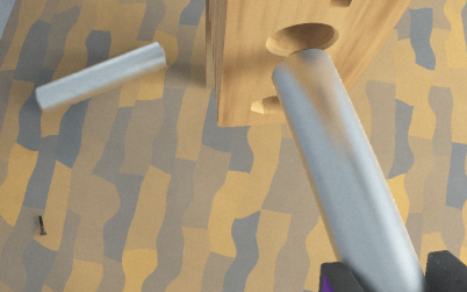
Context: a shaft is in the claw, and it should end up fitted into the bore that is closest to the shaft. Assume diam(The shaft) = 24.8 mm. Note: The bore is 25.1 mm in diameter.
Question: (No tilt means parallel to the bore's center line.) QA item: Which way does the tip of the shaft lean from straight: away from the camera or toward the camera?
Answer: The tip leans 11° away from the camera.
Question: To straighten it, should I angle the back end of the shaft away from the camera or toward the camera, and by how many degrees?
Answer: Away from the camera, 11 degrees
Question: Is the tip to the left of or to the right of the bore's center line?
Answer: left
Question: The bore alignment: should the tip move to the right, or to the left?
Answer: right
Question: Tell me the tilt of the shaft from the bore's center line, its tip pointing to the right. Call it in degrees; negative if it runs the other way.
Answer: -12
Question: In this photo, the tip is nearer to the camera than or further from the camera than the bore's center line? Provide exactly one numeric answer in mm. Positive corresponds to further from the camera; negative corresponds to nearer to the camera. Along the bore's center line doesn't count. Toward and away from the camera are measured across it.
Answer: 10.1
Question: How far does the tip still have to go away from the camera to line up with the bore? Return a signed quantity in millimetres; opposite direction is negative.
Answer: -10.1
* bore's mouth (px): (302, 40)
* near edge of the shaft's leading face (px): (296, 51)
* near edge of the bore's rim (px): (300, 25)
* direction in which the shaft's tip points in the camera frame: [-0.22, -0.75, 0.62]
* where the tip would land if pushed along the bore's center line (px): (297, 52)
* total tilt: 16°
